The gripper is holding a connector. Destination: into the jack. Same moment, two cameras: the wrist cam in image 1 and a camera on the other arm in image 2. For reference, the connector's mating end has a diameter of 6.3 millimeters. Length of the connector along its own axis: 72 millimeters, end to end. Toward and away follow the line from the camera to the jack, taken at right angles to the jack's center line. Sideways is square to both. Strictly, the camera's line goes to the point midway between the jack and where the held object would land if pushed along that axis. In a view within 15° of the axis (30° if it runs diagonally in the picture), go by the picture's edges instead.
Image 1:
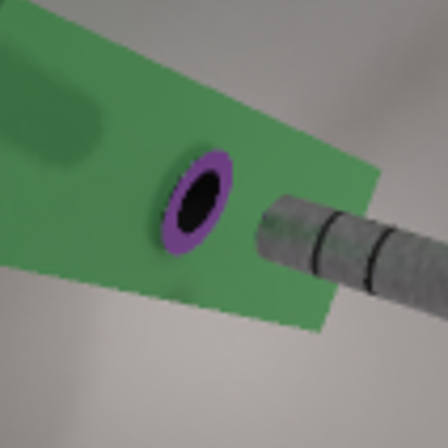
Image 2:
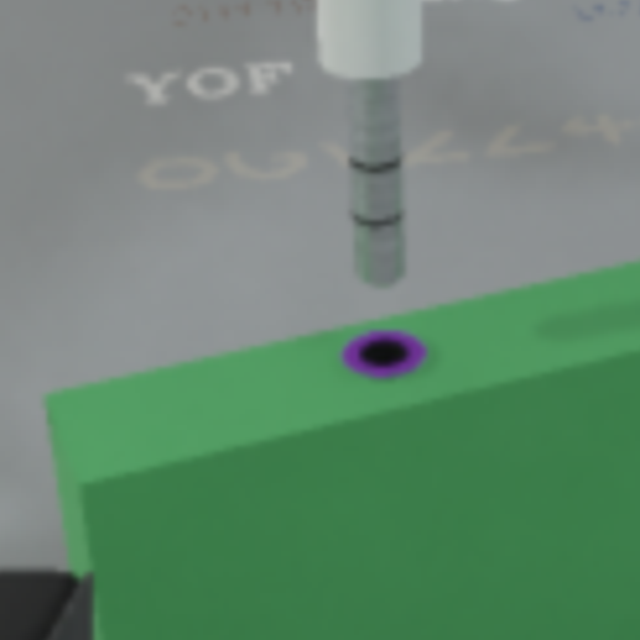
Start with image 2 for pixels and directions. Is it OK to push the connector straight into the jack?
Yes. It's lined up and straight, so guide it straight in.
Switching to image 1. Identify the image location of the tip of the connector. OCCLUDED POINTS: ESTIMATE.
(269, 224)
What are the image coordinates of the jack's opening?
(199, 201)
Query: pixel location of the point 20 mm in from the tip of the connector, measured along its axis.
(407, 268)
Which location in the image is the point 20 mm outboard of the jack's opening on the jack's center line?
(328, 243)
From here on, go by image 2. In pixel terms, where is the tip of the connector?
(380, 277)
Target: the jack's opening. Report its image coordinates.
(384, 353)
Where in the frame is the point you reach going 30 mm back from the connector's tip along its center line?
(371, 57)
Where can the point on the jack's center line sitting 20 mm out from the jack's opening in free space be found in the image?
(377, 215)
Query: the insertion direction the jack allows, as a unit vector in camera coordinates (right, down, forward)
[0.00, 0.85, 0.52]
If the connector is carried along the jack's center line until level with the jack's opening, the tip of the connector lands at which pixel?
(384, 353)
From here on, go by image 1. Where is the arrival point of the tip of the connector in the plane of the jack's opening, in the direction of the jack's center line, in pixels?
(199, 201)
